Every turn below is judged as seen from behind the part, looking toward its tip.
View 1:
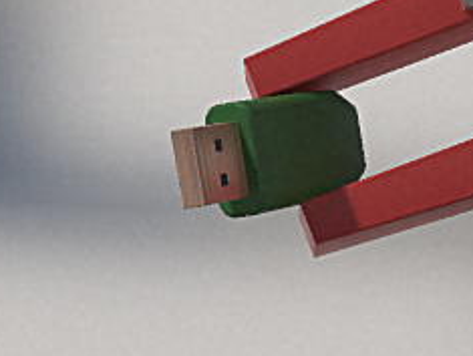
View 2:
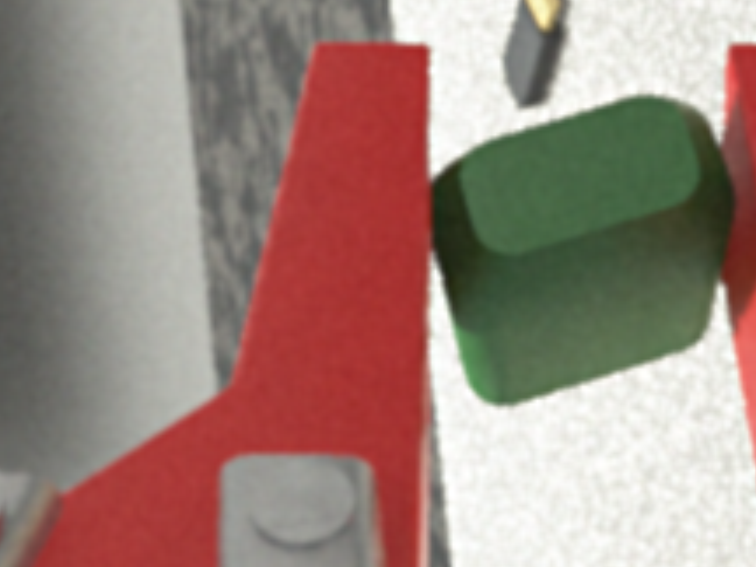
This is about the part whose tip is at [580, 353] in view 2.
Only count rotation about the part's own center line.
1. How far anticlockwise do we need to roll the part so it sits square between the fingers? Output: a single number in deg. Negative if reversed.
-16
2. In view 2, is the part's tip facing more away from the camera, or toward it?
Away
